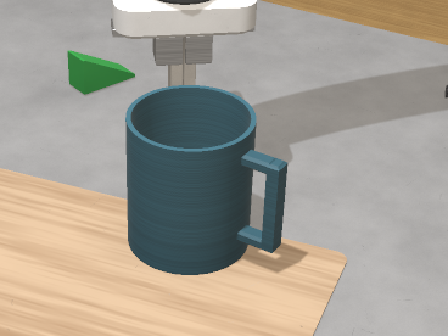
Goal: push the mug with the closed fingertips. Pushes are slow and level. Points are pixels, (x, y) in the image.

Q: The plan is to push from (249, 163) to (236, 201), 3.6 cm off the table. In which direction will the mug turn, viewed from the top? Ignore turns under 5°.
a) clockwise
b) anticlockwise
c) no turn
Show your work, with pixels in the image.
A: In the image, it goes mostly down.
The center of mass is at (196, 191). Projected to the push's height, it's at (196, 199).
The push's line passes right of the center of mass.
Pushing down, right of the center of mass, turns it clockwise.
Answer: a
